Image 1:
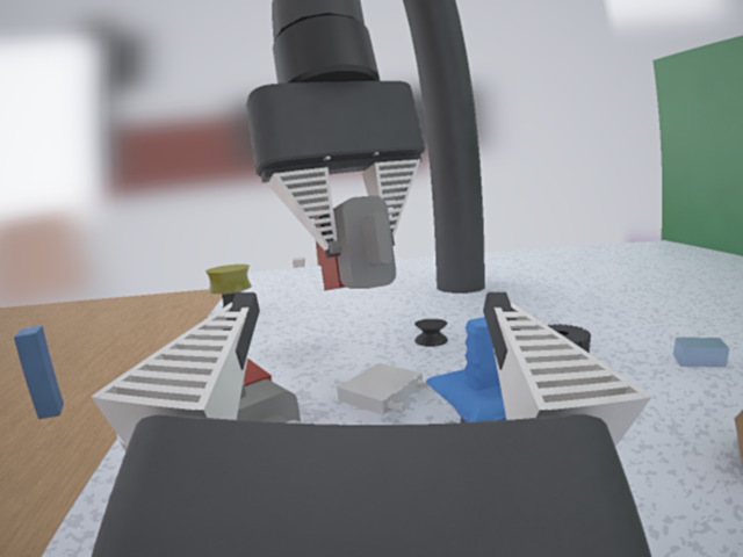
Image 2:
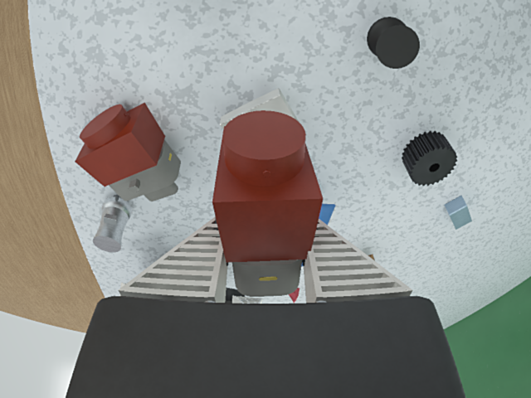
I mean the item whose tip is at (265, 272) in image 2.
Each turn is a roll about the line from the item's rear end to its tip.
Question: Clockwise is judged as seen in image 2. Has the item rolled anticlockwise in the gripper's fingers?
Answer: yes
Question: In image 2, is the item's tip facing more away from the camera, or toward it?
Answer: away
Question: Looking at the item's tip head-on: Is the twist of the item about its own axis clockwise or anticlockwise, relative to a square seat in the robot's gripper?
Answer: clockwise
